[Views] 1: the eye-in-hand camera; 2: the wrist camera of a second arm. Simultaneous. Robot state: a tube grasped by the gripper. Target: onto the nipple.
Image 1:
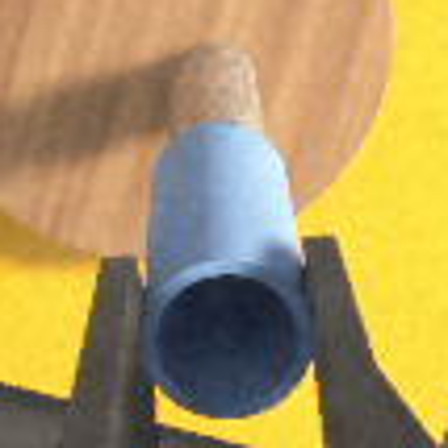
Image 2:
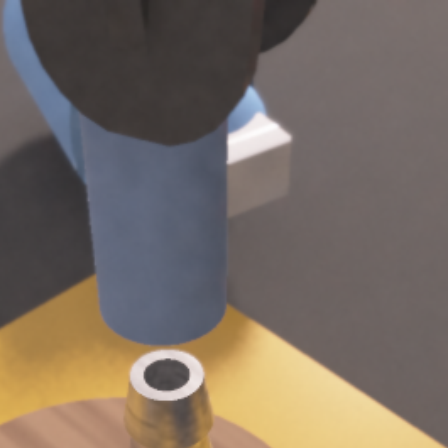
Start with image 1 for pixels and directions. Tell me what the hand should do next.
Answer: It's lined up and straight, so slide it straight on.
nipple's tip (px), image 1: (216,155)
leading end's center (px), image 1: (218,186)
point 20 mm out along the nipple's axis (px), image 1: (220,220)
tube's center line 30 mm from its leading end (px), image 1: (225,305)
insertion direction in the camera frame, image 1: [-0.01, -0.25, 0.97]
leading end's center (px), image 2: (163,305)
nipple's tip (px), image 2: (166,374)
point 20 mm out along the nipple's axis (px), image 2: (159,228)
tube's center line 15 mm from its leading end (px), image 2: (157,183)
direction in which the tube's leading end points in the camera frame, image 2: [-0.02, 0.67, 0.74]
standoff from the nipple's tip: 10 mm
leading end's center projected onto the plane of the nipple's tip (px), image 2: (166,374)
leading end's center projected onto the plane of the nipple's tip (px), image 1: (216,155)
